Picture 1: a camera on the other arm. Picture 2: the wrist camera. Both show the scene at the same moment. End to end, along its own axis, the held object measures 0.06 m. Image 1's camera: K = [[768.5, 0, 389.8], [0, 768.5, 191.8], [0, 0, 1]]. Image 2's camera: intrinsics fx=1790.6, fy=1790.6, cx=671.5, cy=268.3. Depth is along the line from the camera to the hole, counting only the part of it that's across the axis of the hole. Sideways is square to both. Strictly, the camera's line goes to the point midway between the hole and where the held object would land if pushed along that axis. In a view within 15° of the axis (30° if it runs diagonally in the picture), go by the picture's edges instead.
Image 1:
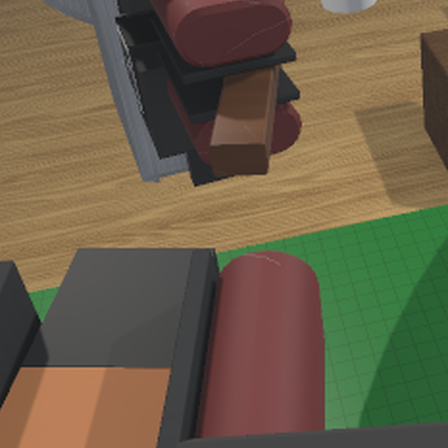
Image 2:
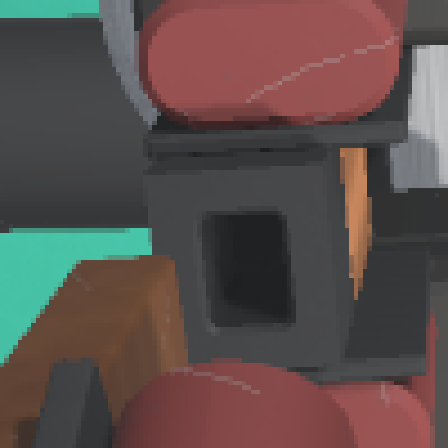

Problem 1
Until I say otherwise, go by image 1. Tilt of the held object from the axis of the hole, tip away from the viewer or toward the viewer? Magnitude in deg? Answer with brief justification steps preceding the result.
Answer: Tip at (238, 160)
20 mm back along its center line: (249, 95)
If it were straight, that would be at (258, 90)
The difference has a component of 6.4 px away from the viewer
At about 4.86 px/mm, that's 6.4 / 4.86 = 1.3 mm
Its rear end leans asin(1.3 / 20) = 4° that way, so its tip points toward the viewer
=> 4° toward
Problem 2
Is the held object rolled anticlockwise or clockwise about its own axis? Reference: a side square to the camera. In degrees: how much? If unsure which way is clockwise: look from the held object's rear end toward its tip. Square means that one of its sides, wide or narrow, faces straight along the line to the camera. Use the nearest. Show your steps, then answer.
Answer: Across its tip, its midline runs from (210, 161) to (266, 159)
Square to the camera, that would run from (210, 156) to (266, 165)
So it's rolled about 14° clockwise
=> 14° clockwise
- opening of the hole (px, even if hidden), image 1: (158, 287)
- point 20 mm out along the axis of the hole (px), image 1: (193, 184)
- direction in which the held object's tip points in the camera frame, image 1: [0.06, 0.60, -0.80]
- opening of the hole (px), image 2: (244, 271)
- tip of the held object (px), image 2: (133, 323)
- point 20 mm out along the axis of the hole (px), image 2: (207, 349)
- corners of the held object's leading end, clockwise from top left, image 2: (72, 260), (173, 252), (193, 385), (95, 393)
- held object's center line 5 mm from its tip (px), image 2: (115, 355)
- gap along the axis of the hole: 28.9 mm
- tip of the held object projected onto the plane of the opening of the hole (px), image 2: (203, 215)
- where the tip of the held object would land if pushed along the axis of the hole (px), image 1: (198, 302)
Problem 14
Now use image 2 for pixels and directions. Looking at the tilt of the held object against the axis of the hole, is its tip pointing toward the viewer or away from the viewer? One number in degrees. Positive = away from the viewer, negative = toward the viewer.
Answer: -5
